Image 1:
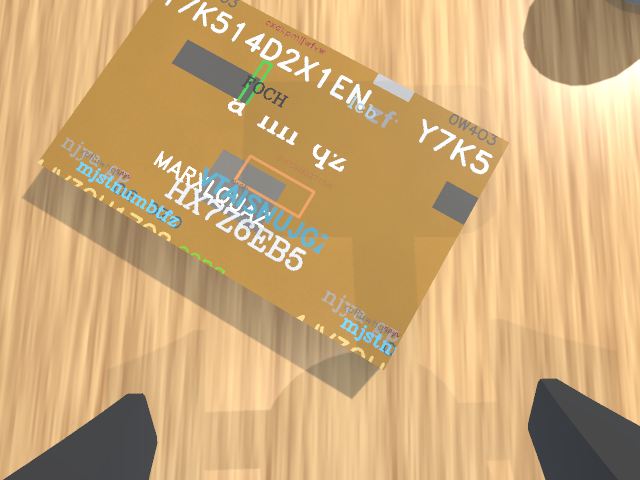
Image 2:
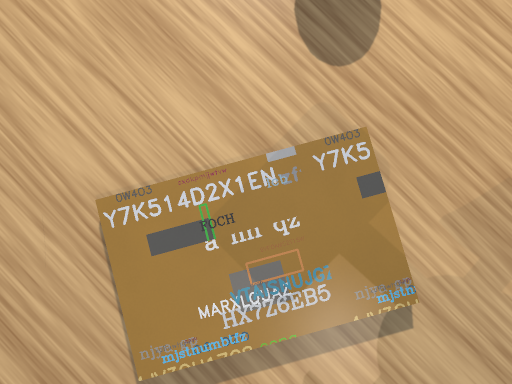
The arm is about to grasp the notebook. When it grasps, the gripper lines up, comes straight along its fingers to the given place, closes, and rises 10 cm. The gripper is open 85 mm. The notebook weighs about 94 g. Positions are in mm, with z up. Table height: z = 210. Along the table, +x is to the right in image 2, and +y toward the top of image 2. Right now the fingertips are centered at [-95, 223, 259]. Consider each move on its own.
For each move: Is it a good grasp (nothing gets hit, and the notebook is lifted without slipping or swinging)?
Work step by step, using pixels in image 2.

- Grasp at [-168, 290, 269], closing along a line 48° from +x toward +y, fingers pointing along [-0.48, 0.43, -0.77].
Open fingertips: [155, 259] and [318, 82]
Their height above the table: 59 mm
Way in: clear.
Between the pads: nothing. They close 56 mm short of it.
Answer: No.

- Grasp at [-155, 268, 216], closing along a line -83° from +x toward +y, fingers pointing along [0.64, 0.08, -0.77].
Open fingertips: [260, 142] and [283, 326]
Their height above the table: 6 mm
Way in: a finger hits the notebook at [253, 340].
Answer: No.
